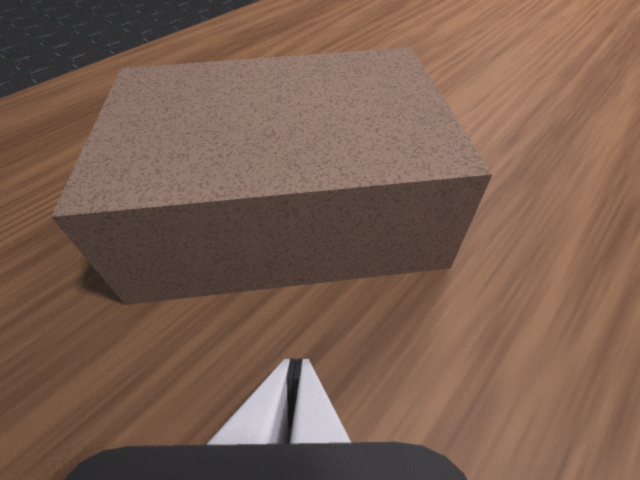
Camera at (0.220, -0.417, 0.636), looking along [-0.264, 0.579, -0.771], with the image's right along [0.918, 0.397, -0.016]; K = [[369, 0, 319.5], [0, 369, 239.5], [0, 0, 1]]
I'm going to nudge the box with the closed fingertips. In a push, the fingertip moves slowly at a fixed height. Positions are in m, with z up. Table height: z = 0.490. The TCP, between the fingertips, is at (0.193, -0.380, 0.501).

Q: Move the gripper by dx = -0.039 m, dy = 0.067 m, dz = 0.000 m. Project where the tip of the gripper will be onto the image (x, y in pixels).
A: (283, 223)

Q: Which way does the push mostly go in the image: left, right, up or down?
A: up

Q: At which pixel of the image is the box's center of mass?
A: (280, 165)

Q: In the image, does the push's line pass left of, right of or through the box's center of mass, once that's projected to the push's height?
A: Through it

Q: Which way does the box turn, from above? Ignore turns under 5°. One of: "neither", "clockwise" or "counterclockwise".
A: neither
